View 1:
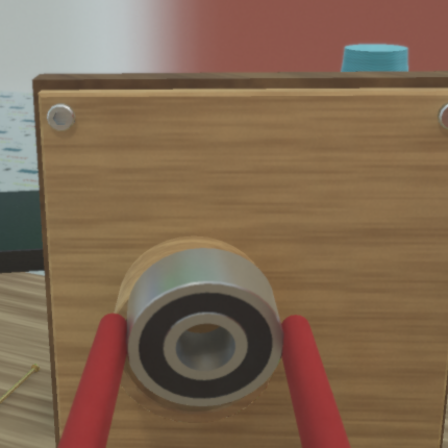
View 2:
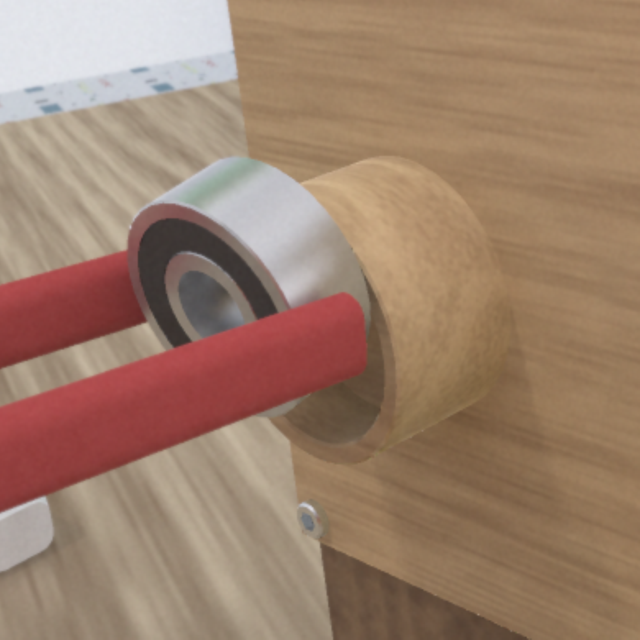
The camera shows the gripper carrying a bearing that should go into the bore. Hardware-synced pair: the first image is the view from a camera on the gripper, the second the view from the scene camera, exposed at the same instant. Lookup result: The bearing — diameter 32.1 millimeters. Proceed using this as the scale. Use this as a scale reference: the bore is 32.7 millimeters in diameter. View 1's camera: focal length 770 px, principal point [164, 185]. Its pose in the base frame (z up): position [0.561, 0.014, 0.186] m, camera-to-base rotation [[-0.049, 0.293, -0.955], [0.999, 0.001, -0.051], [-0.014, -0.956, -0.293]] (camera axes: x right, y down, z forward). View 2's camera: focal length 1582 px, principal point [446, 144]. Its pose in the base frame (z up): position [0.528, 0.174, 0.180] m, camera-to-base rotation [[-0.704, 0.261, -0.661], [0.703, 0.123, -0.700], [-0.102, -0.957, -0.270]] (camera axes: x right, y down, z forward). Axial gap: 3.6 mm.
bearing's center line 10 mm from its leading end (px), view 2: [225, 302]
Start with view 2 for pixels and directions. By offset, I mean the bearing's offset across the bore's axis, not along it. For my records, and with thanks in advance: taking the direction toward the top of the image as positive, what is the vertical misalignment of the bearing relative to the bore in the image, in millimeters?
+9.7 mm
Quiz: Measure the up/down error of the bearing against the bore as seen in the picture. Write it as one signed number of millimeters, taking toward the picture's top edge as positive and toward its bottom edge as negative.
+9.7 mm
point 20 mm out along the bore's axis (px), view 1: [191, 399]
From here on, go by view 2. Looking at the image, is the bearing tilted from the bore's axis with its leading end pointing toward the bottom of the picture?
no
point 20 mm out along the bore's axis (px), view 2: [182, 386]
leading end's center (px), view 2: [278, 264]
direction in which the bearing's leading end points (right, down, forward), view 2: [0.62, -0.44, 0.65]
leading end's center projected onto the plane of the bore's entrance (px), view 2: [299, 256]
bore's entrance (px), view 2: [301, 333]
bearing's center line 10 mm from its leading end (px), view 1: [204, 340]
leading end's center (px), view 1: [201, 310]
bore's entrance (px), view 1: [192, 349]
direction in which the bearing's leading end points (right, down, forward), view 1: [-0.03, -0.46, 0.89]
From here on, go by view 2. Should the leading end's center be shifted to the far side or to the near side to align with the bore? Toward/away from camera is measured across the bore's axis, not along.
far side
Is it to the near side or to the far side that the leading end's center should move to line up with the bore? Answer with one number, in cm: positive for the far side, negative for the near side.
0.66
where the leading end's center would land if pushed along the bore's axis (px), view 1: [201, 303]
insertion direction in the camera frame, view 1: [0.05, -0.29, 0.95]
